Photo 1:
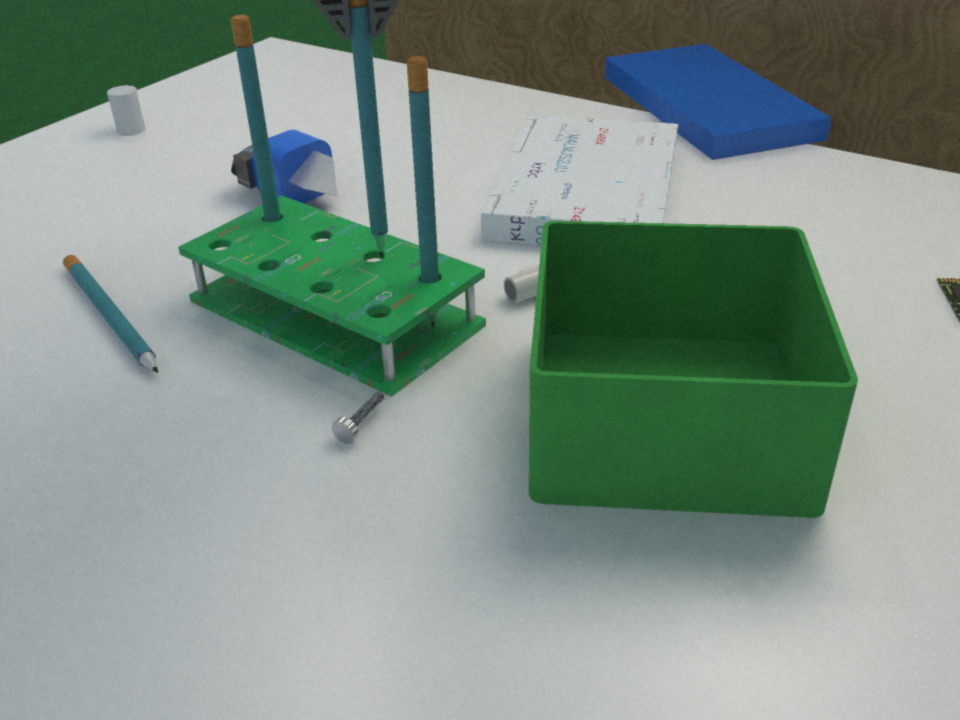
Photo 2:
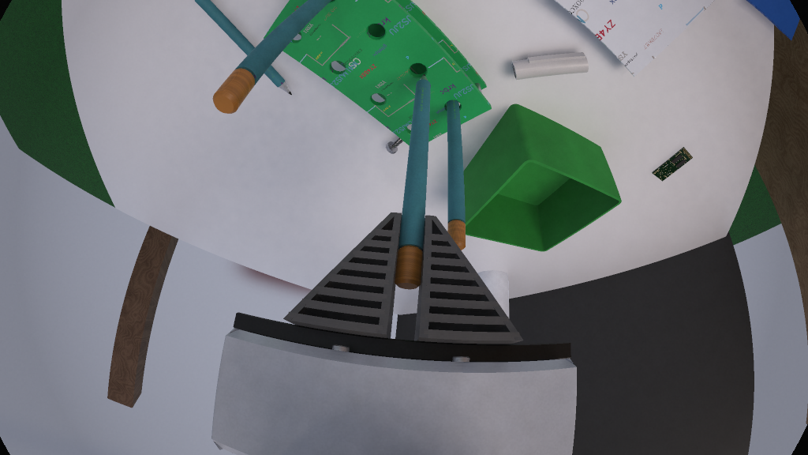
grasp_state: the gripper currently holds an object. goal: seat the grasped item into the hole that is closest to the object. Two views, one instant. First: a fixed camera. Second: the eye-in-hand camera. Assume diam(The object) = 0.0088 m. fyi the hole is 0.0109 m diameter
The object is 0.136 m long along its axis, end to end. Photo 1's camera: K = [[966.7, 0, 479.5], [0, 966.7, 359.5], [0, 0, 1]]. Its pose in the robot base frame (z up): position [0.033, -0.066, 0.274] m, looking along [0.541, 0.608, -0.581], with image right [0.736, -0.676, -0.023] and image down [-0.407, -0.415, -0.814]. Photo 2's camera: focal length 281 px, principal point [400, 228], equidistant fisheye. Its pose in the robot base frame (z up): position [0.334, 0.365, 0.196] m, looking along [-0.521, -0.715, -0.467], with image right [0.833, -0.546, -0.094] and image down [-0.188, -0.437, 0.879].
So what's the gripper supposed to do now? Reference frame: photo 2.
Swing the object's rear end 2 deg to the far side, pivoting on its leading end. Shift the object 4.0 mm left and 2.4 mm to the near side. Then push it straight in.

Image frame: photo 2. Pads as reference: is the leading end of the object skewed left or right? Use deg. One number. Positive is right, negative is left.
0
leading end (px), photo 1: [381, 257]
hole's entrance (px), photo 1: [373, 255]
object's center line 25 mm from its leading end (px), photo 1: [377, 211]
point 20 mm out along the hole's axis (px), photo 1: [370, 220]
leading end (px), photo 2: [424, 74]
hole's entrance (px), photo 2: [418, 70]
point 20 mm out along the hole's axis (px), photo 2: [416, 87]
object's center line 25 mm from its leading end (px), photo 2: [422, 94]
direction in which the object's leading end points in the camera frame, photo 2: [0.09, -0.86, 0.50]
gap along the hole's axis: 0.2 mm
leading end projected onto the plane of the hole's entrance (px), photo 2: [424, 74]
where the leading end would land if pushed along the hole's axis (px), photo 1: [381, 257]
